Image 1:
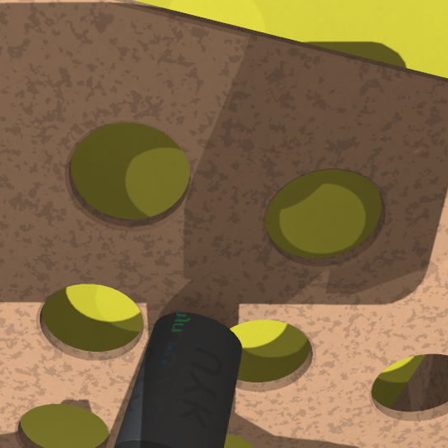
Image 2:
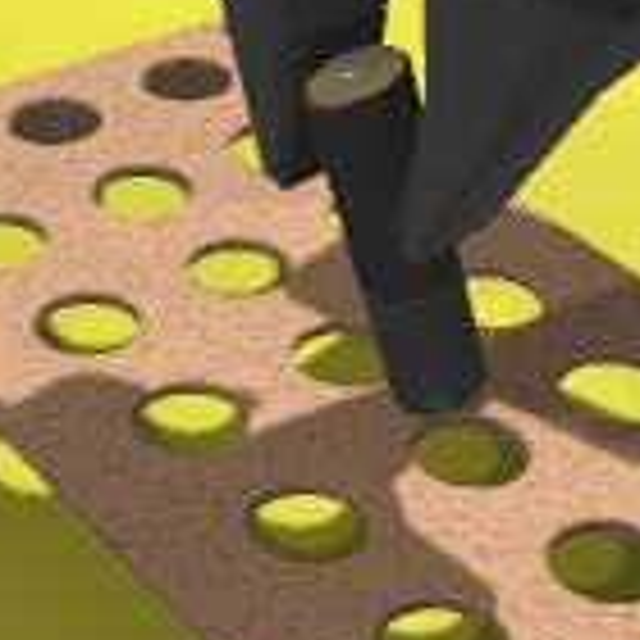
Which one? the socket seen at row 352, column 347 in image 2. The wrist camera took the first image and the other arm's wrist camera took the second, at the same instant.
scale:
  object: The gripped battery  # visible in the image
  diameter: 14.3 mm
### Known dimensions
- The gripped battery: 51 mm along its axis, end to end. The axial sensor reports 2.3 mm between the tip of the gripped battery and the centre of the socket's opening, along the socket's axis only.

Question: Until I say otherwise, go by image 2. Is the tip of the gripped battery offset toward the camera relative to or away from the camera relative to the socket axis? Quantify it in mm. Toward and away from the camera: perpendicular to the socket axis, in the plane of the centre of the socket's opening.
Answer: toward, 9 mm

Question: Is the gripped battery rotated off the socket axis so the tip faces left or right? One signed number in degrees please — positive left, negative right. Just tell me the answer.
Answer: -19.0

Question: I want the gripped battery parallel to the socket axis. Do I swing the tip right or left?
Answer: left

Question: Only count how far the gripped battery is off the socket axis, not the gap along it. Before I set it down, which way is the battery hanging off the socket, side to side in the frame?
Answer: Right

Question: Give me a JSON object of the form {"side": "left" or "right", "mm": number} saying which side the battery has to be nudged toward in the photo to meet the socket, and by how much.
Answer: {"side": "left", "mm": 14}
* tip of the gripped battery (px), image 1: (197, 338)
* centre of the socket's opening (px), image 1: (91, 326)
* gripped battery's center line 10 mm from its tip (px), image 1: (182, 398)
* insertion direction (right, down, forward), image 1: [0.03, -0.48, 0.88]
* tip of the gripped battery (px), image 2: (440, 384)
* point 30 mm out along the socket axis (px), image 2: (364, 171)
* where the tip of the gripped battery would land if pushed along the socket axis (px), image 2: (438, 397)
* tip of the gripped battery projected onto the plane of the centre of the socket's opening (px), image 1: (197, 327)
